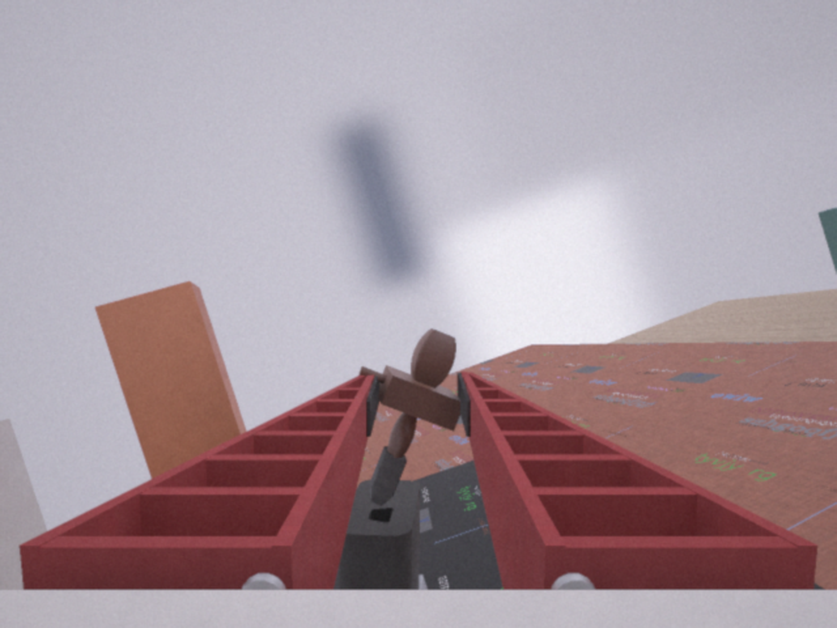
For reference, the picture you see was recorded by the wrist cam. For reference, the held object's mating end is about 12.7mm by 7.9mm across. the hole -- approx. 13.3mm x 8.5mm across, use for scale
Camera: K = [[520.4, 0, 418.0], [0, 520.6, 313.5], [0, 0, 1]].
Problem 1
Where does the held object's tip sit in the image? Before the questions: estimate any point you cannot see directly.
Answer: (375, 501)
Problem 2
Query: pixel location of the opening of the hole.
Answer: (380, 514)
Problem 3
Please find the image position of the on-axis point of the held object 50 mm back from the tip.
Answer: (428, 367)
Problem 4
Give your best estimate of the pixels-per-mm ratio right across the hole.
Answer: 2.7
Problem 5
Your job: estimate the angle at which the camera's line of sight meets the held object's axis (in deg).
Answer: 72°
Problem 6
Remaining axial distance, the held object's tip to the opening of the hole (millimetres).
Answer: 11.0 mm
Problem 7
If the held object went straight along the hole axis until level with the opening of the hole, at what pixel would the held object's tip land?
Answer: (375, 531)
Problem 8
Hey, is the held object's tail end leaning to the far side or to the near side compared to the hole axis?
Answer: Far side
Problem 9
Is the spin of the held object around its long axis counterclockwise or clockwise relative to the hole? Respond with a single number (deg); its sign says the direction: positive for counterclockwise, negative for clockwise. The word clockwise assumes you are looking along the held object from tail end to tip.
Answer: +12
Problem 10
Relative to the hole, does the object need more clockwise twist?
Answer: Yes.
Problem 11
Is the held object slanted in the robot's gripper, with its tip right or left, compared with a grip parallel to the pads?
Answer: Left
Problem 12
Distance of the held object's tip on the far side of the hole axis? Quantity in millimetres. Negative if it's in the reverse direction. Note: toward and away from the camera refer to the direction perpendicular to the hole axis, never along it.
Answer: -14.0
